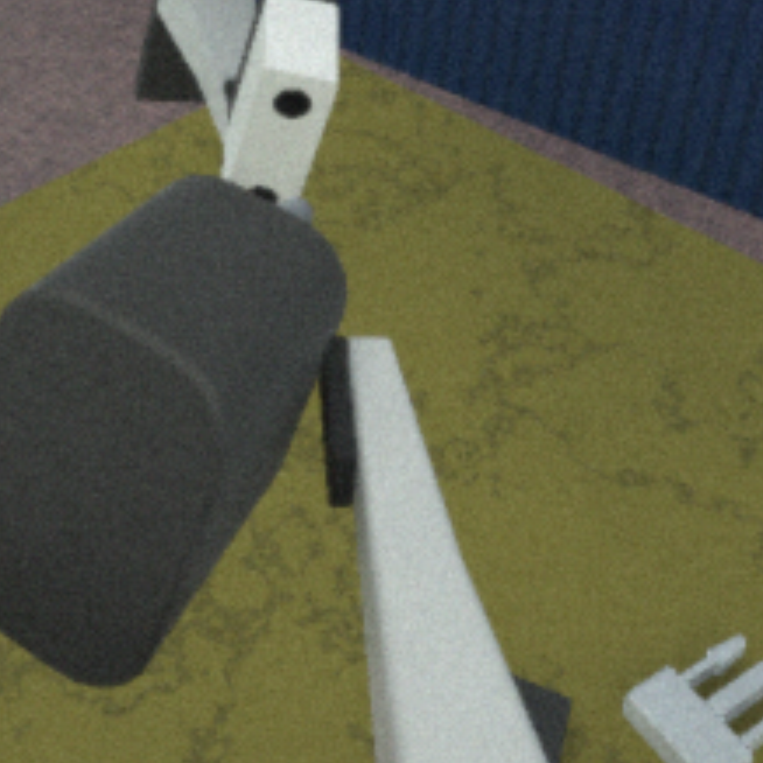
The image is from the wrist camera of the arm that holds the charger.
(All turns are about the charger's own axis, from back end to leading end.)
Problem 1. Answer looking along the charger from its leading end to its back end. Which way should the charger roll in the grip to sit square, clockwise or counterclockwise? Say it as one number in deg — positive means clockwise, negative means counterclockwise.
19.6
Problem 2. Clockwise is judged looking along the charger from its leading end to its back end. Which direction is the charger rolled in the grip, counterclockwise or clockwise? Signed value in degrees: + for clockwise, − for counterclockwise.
-19.6
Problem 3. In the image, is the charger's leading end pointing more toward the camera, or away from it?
Away
